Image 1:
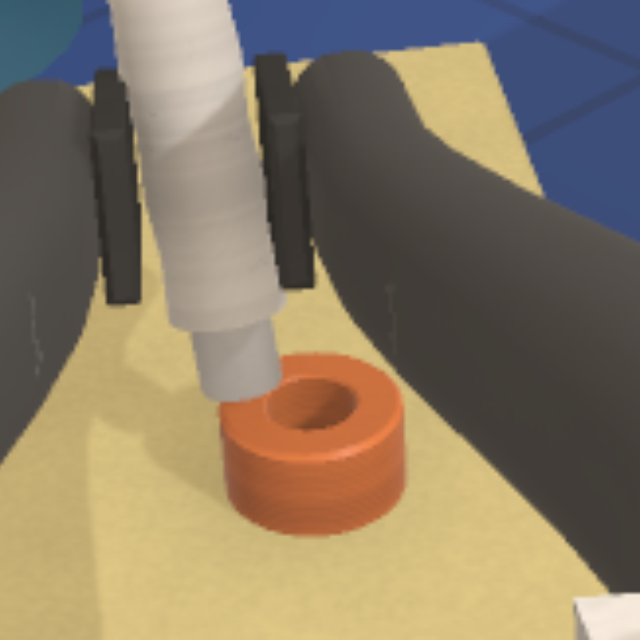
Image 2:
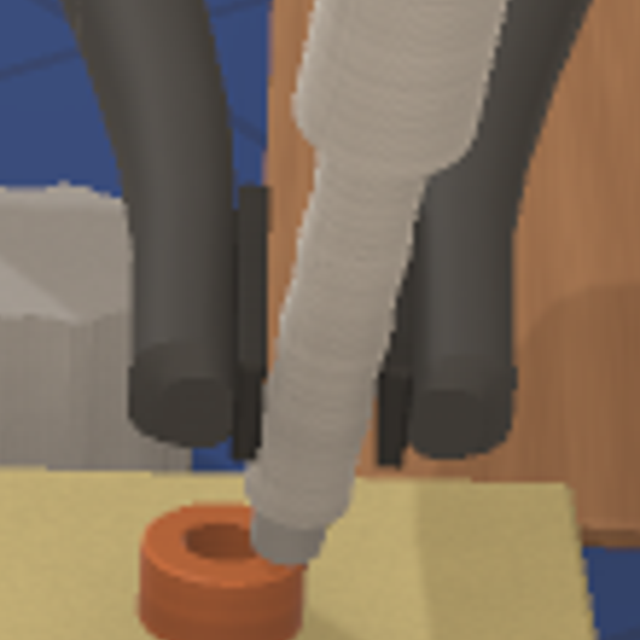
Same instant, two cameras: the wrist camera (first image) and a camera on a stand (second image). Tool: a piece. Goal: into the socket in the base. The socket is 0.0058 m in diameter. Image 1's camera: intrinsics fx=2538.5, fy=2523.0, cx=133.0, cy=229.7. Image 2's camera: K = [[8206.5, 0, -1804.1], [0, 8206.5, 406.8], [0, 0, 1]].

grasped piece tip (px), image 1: [242, 386]
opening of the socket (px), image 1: [310, 401]
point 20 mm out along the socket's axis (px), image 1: [292, 132]
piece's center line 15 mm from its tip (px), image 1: [199, 166]
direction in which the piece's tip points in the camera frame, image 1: [0.19, 0.94, 0.28]
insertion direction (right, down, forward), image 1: [0.09, 0.84, 0.53]
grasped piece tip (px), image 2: [285, 540]
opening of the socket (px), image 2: [225, 540]
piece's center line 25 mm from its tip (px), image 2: [342, 294]
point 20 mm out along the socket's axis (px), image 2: [241, 299]
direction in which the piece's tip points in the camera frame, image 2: [0.02, 0.70, 0.71]
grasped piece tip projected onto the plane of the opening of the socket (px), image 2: [285, 551]
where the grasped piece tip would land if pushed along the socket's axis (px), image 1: [243, 397]
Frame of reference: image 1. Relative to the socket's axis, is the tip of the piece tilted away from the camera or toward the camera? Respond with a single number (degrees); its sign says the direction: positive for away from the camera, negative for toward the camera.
-15
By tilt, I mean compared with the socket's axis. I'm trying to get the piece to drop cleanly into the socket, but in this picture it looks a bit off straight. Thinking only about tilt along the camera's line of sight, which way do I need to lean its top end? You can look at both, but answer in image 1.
Toward the camera
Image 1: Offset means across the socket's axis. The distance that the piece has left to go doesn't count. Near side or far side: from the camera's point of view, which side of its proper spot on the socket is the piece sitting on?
Far side
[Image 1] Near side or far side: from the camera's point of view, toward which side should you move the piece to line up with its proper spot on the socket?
Near side
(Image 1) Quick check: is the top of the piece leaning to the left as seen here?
Yes.
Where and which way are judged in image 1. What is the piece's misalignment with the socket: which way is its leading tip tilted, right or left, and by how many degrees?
Right, 6 degrees
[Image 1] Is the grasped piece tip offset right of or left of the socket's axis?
left
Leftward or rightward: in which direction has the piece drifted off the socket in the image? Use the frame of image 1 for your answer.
Leftward
